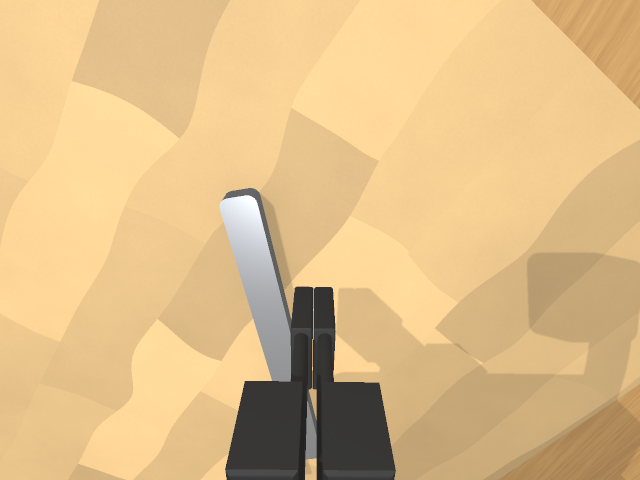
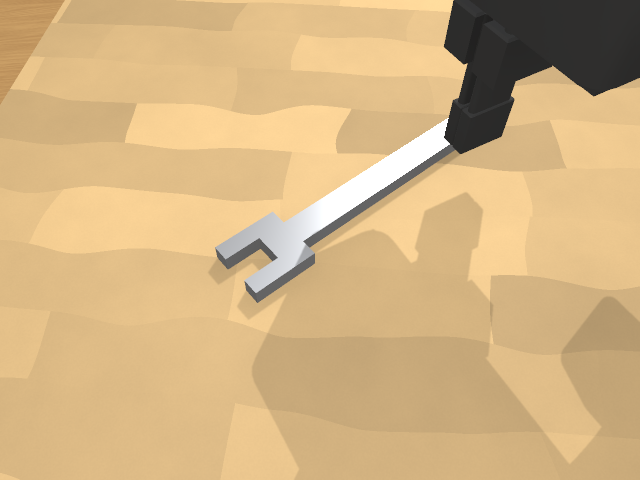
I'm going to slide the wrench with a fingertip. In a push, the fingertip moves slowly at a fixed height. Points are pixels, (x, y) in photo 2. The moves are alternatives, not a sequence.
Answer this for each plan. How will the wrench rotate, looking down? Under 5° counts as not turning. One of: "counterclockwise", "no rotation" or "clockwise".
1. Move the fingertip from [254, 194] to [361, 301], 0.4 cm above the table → counterclockwise
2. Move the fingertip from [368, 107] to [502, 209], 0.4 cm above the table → clockwise
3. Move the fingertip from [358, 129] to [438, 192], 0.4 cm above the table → clockwise
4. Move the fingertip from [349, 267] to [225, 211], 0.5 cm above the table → clockwise
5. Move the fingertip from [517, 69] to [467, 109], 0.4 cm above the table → no rotation
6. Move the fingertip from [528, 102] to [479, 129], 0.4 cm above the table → no rotation
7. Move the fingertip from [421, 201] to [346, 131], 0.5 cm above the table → counterclockwise
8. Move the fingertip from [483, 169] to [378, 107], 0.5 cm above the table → counterclockwise
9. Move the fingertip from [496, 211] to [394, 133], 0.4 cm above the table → counterclockwise
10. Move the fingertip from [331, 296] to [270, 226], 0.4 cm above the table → clockwise
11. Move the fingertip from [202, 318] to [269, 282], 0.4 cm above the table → no rotation
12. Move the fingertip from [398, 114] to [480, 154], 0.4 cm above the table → clockwise
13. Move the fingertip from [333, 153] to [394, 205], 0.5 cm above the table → clockwise
